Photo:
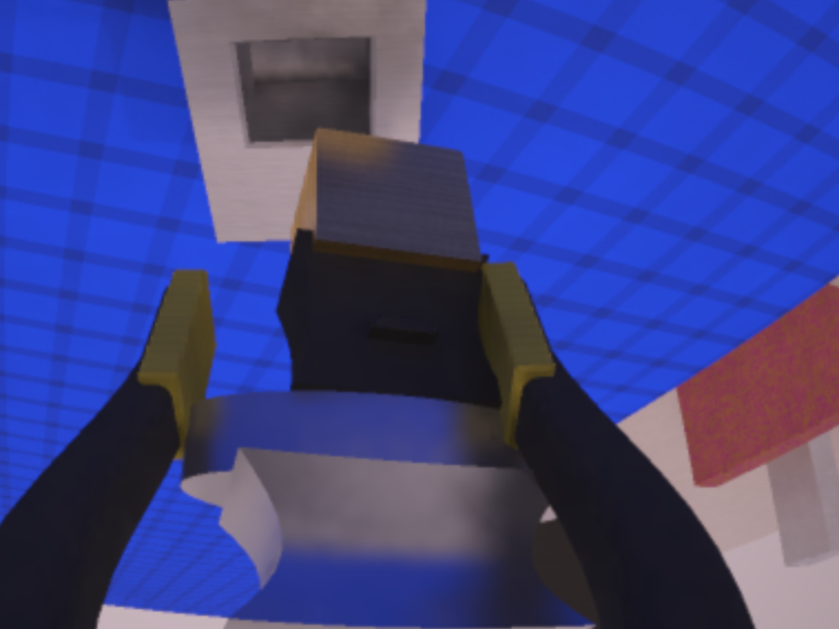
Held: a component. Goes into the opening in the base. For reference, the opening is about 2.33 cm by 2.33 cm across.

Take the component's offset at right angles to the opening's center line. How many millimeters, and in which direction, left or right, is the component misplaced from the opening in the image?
11 mm, right
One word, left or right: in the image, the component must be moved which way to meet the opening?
left
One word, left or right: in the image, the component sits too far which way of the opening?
right
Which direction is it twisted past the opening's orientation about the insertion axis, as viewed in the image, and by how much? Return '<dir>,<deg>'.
clockwise,13
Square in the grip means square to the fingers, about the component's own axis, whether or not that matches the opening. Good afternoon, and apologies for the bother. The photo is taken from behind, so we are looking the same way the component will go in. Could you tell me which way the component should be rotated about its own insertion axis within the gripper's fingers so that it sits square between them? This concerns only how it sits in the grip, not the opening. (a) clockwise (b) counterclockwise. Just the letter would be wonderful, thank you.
b
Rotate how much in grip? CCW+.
+13°
